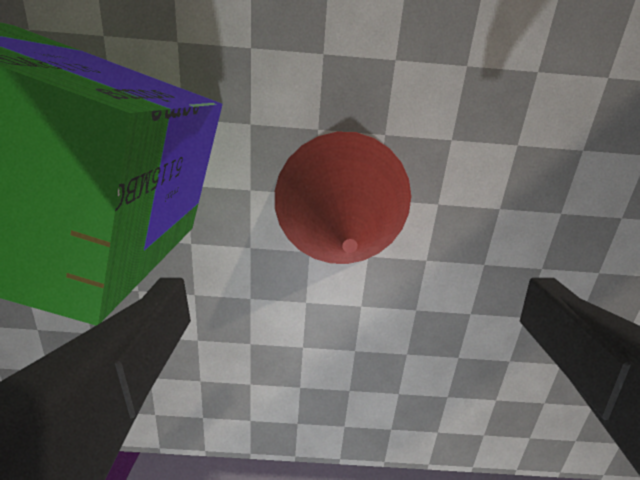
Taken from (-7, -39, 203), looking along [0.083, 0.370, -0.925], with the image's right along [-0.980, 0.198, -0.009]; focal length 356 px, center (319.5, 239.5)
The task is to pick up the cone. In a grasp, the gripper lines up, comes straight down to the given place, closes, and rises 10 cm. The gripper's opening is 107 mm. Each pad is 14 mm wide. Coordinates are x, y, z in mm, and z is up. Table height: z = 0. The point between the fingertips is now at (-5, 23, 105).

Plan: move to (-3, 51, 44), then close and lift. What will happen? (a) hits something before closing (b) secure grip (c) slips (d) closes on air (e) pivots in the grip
d

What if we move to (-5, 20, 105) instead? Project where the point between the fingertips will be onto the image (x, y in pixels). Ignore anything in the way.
(353, 292)

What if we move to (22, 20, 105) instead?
(269, 307)

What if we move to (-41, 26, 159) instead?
(591, 450)

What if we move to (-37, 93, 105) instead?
(467, 441)

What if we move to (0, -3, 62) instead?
(323, 192)

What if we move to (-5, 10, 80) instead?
(344, 235)

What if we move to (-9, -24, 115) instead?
(343, 157)

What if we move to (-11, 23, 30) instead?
(354, 220)
